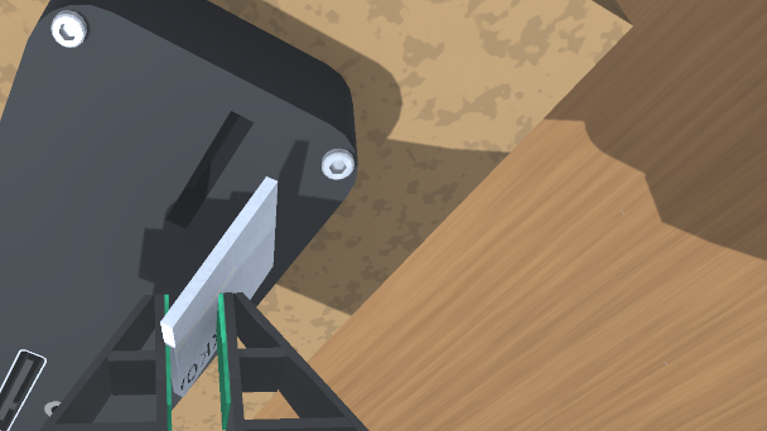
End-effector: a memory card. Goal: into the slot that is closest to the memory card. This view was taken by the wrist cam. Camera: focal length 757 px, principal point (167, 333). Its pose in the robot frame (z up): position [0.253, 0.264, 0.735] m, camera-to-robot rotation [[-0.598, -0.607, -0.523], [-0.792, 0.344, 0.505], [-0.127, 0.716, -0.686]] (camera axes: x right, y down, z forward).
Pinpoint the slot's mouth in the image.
(207, 173)
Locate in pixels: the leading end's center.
(270, 223)
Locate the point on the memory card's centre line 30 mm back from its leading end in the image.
(179, 354)
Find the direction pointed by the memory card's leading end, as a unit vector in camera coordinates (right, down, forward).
[0.54, -0.75, 0.37]
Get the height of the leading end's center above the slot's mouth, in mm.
8 mm
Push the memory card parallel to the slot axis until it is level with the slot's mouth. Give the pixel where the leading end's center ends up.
(272, 196)
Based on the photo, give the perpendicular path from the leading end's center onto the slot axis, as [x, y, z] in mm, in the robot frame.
[10.3, 7.3, 0.0]
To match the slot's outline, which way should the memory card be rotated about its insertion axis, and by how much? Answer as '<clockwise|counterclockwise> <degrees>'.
clockwise 25
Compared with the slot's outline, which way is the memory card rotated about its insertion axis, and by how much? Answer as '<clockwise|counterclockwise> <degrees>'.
counterclockwise 25
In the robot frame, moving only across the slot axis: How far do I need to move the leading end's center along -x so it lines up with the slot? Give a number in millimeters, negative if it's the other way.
-10
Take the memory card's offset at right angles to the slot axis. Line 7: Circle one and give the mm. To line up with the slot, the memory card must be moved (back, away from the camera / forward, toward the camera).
Forward, toward the camera, 4 mm
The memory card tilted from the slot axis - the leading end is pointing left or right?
right
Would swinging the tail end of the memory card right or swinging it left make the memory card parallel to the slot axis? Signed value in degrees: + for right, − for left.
+25
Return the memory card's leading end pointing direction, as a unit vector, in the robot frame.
[-0.06, -0.50, -0.86]
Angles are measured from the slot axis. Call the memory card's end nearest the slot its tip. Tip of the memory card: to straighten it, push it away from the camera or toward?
Away
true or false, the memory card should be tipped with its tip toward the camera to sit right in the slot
false
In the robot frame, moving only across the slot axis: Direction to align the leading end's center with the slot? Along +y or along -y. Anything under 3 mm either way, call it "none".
+y
